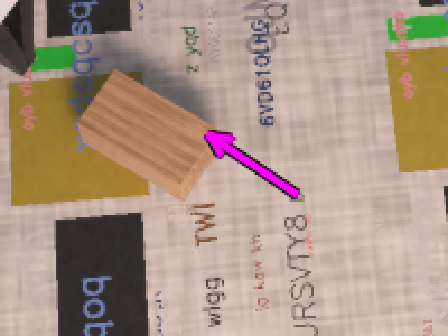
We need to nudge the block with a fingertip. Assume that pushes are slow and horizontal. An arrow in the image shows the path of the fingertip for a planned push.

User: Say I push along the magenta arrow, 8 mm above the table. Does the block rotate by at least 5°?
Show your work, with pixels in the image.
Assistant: The push goes from (295, 193) to (210, 136).
In the image, it goes mostly left.
The center of mass is at (149, 135).
The push's line passes above the center of mass.
Pushing left, above the center of mass, turns it counterclockwise.
Answer: Yes.
